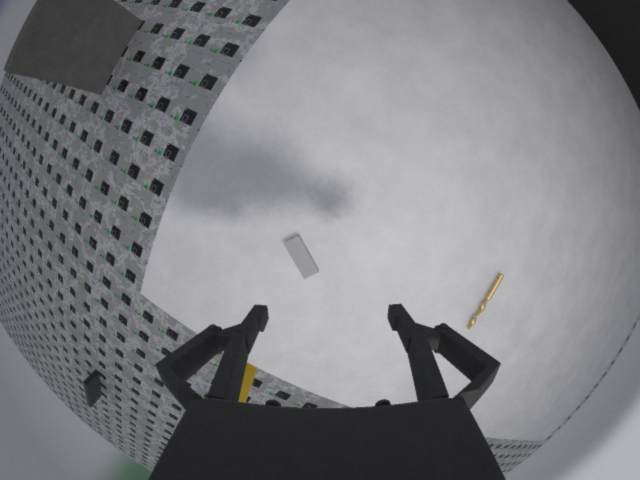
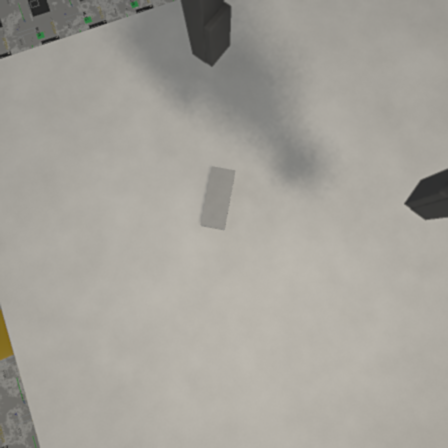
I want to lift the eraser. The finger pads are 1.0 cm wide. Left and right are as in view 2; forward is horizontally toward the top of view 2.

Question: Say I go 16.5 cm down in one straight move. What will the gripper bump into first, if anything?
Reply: The eraser
